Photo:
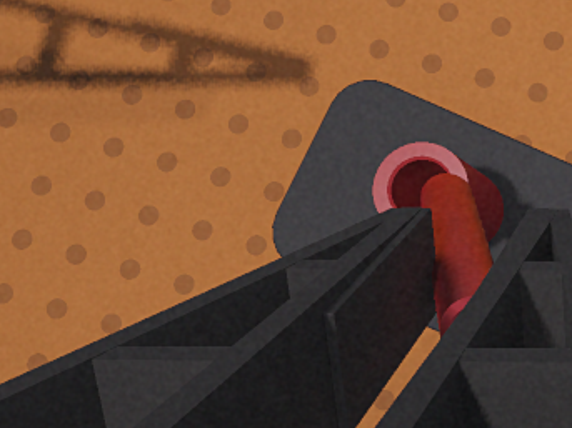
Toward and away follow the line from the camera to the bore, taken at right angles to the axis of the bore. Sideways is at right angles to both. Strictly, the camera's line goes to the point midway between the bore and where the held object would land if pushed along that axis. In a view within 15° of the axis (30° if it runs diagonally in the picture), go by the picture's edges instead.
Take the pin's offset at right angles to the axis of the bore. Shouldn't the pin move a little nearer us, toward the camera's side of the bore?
No

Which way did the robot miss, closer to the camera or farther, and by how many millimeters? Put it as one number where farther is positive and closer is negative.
-8.1 mm

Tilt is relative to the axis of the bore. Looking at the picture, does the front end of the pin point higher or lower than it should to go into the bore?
higher

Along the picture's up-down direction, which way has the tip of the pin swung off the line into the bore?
Upward

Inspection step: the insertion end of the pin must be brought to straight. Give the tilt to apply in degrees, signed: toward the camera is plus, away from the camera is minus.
29°

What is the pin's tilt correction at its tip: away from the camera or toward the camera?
The tip needs 29° toward the camera.

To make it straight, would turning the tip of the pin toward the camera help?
Yes
